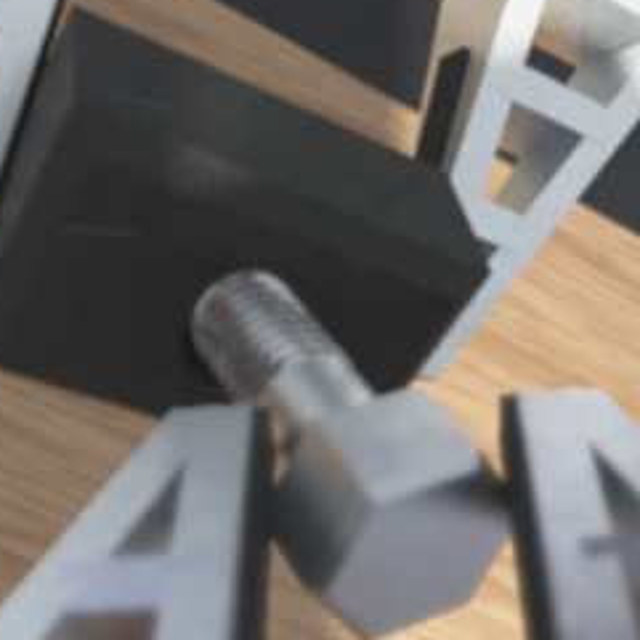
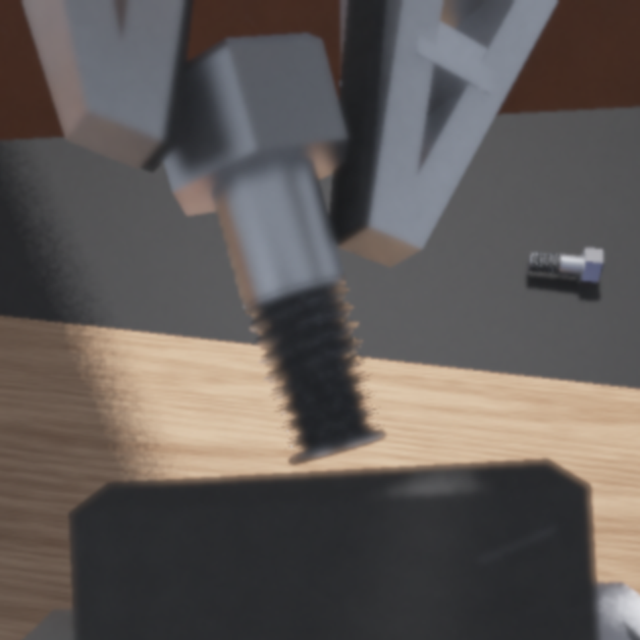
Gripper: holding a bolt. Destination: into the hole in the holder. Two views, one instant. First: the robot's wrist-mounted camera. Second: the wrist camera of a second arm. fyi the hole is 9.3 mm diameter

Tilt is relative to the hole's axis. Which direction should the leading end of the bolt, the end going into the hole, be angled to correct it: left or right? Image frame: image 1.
right

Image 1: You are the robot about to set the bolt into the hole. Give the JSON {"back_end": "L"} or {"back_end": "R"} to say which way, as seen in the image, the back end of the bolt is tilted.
{"back_end": "R"}

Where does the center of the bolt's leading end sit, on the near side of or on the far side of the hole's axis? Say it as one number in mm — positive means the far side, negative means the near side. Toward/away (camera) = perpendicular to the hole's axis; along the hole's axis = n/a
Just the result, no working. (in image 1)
-6

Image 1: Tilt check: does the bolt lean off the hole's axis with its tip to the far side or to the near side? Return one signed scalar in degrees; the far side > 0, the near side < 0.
1.6

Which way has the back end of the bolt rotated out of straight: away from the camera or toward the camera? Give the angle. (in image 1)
Toward the camera, 1.6°
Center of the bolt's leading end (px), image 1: (240, 316)
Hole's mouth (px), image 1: (243, 356)
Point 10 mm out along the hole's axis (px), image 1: (258, 442)
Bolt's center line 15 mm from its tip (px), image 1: (329, 433)
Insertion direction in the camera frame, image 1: [-0.17, -0.64, 0.75]
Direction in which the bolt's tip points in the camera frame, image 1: [-0.44, -0.54, 0.71]
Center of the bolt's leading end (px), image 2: (338, 451)
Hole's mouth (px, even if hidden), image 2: (303, 492)
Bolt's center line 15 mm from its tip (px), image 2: (283, 253)
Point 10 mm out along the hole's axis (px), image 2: (297, 369)
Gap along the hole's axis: 2 mm
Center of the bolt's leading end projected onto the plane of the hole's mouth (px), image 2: (340, 482)
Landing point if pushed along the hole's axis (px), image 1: (236, 298)

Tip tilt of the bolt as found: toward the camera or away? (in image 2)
As found, the tip is tilted 10.9° away from the camera.
